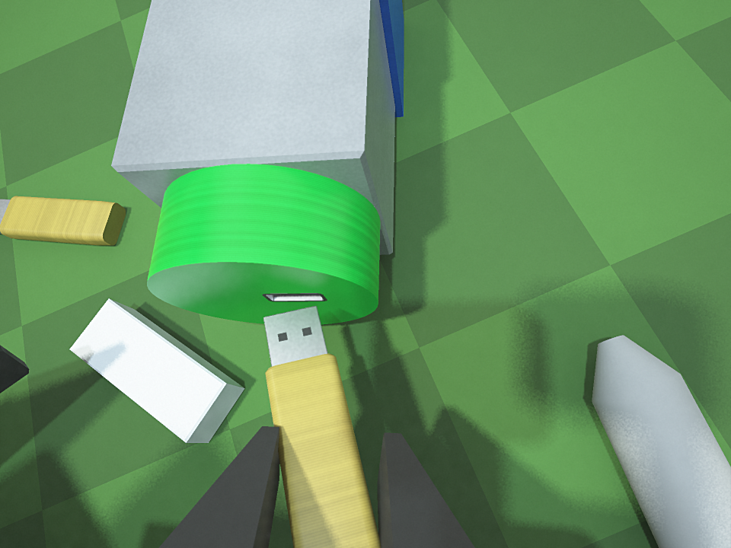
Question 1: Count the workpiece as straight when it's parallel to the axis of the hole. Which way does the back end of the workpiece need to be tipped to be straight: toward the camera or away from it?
The back end needs to be tipped away from the camera.
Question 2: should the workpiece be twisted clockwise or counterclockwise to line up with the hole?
counterclockwise
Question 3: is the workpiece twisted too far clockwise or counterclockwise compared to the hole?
clockwise
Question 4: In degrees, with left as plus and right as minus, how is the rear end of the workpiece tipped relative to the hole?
-15°
